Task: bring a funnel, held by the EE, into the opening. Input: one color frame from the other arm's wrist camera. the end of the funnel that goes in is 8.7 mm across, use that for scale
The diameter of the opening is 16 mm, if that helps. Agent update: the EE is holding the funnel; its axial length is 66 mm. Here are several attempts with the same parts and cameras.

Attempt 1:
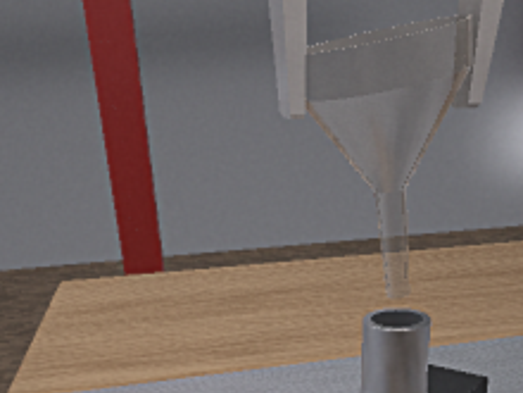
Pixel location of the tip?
[397, 294]

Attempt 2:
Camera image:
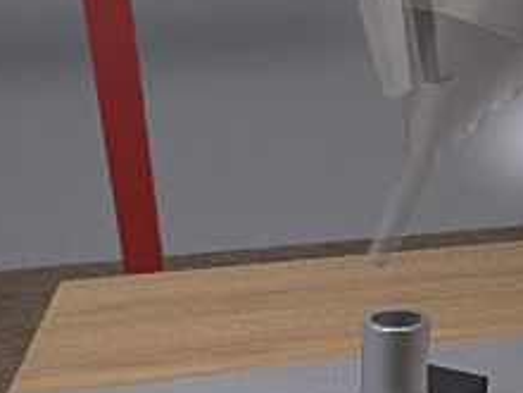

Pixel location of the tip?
[376, 264]

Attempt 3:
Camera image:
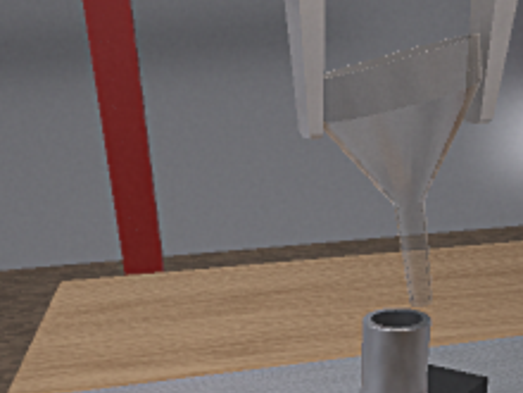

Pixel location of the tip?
[421, 303]
